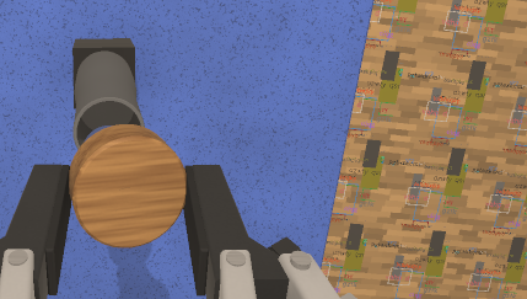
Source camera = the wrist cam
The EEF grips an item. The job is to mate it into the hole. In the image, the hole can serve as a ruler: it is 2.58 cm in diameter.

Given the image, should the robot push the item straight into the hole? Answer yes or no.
No. Swing the item's rear end 9.5 degrees to the left, pivoting on its tip. Move the item 1.2 mm to the right and 2.4 mm toward the viewer. Then guide it straight in.
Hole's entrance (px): [109, 132]
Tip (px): [107, 150]
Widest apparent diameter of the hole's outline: 65 px
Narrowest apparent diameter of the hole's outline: 62 px
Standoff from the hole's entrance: 13.4 mm
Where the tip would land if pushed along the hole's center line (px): [106, 138]
